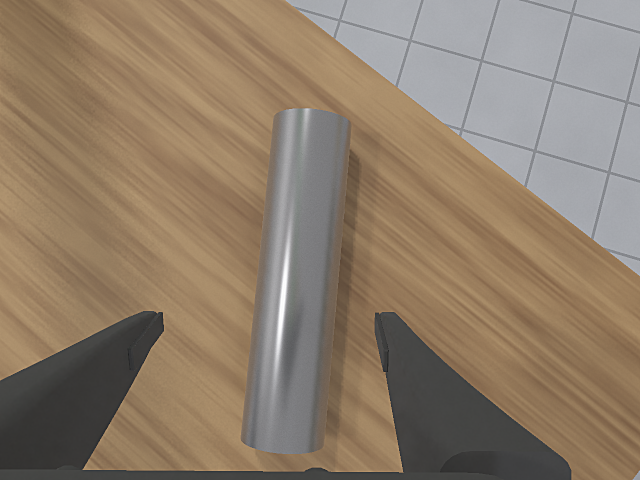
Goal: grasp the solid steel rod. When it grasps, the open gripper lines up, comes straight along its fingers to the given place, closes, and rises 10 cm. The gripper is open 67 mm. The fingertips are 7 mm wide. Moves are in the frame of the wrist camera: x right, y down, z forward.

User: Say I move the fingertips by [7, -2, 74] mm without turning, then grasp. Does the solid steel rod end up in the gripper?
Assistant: No.

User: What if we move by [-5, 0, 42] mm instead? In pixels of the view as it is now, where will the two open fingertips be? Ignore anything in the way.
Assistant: [182, 304] and [350, 305]

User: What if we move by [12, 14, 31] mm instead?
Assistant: [220, 345] and [397, 346]
